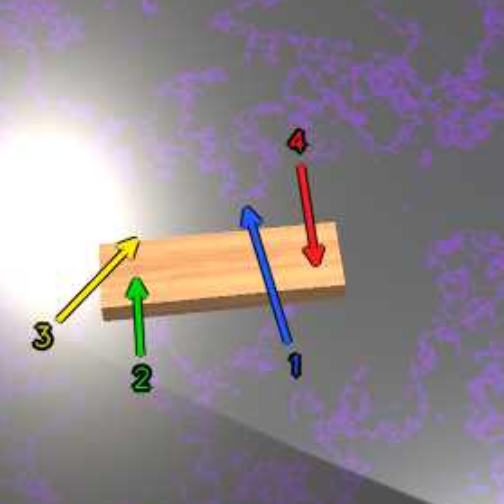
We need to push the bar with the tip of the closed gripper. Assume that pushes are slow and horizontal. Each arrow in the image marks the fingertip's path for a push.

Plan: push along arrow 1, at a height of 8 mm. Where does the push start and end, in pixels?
From (287, 341) to (247, 210)

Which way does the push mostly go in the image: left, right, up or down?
up

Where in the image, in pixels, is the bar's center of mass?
(220, 271)

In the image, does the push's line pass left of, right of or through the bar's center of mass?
Right of it

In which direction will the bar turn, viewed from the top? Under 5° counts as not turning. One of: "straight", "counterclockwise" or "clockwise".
counterclockwise
